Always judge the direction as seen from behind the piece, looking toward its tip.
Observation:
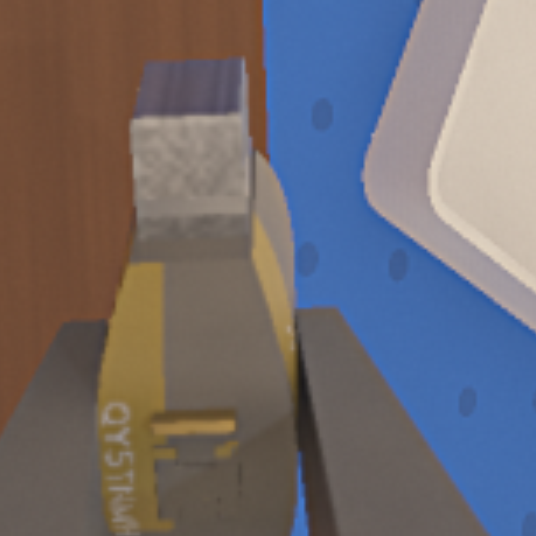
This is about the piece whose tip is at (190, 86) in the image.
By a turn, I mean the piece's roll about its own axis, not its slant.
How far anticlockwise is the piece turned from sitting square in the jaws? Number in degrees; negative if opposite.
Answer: 3.9
